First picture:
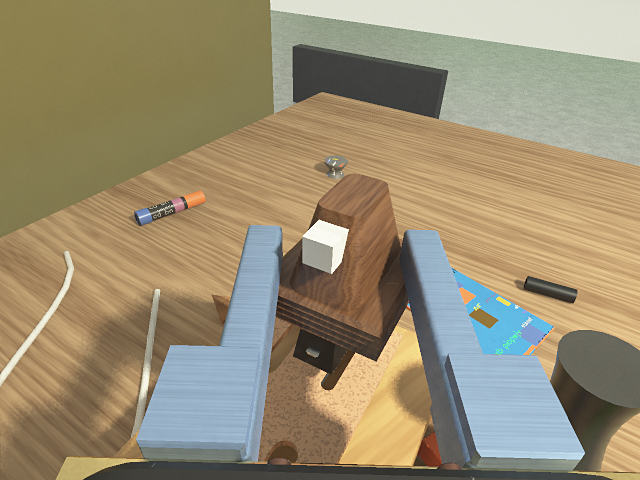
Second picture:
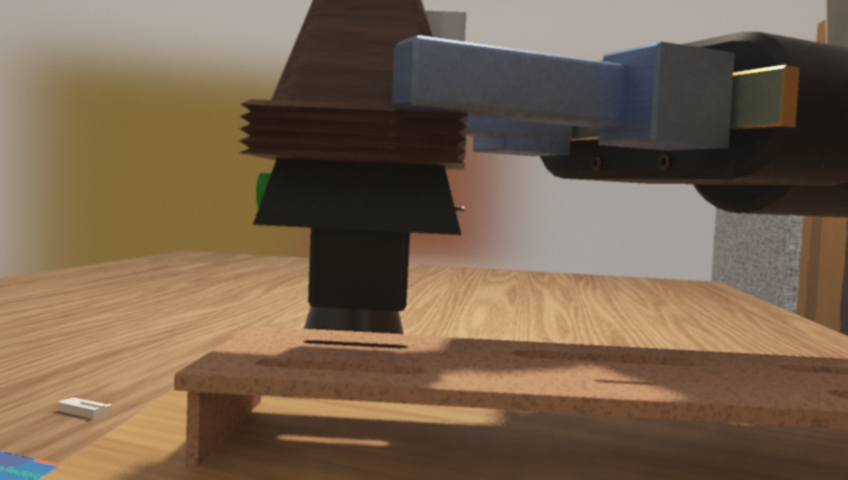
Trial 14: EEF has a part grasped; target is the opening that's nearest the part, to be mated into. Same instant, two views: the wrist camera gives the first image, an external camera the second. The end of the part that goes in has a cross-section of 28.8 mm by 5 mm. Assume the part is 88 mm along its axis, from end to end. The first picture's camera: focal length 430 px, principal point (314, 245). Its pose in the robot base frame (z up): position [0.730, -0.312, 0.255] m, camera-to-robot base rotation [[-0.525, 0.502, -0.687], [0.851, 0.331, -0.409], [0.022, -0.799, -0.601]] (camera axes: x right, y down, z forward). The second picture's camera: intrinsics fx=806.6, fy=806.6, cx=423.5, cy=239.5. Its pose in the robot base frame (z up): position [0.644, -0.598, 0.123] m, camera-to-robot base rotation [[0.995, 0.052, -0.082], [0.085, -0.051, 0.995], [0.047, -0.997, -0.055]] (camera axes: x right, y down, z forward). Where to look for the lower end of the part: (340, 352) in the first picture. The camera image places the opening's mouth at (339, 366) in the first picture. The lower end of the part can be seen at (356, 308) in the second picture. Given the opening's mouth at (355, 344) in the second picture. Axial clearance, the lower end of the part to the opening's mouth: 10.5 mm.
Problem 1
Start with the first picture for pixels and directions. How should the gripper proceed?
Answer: It's lined up and straight, so push it straight in.

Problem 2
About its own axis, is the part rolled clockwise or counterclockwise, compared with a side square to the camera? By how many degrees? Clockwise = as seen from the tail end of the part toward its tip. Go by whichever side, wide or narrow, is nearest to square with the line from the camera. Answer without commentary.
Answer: clockwise, 22°

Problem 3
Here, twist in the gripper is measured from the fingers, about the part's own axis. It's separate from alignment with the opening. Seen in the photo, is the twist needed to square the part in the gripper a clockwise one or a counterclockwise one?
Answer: It's a counterclockwise twist.

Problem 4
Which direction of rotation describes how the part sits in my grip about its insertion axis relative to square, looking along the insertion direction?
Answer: Clockwise

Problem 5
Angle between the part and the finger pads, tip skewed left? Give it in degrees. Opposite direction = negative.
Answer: 0
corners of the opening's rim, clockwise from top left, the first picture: (346, 343), (357, 348), (331, 392), (318, 386)
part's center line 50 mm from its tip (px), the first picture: (347, 274)
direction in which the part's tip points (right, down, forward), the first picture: [-0.02, 0.80, 0.60]
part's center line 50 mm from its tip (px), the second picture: (364, 134)
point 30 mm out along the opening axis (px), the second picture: (360, 240)
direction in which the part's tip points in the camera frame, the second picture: [-0.05, 1.00, 0.06]
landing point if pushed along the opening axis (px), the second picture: (355, 344)
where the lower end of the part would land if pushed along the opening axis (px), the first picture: (339, 366)

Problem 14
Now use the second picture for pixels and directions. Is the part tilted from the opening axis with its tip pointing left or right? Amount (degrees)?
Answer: 0°
